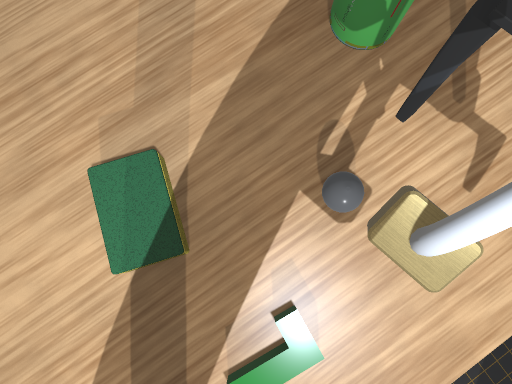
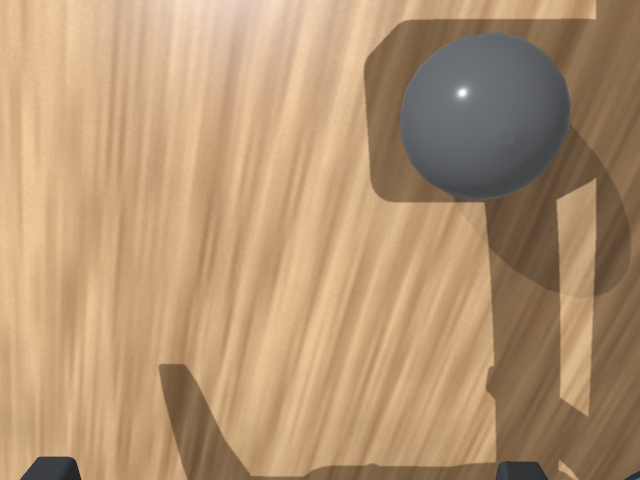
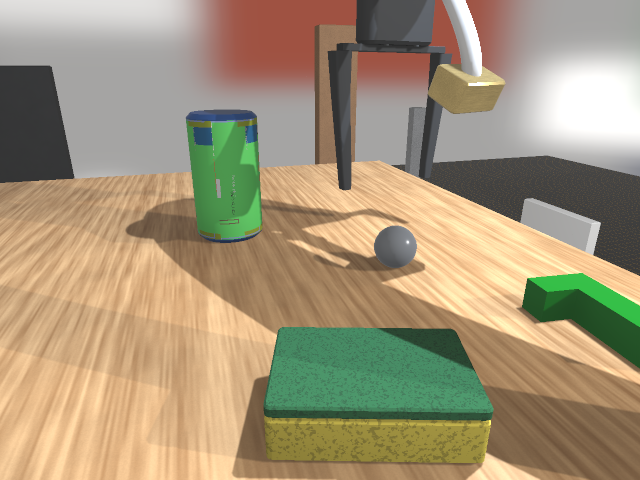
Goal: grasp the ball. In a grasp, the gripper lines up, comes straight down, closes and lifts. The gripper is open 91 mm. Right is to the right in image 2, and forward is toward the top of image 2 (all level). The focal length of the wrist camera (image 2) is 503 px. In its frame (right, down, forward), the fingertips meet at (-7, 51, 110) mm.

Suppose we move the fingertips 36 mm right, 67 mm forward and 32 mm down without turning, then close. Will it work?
Yes
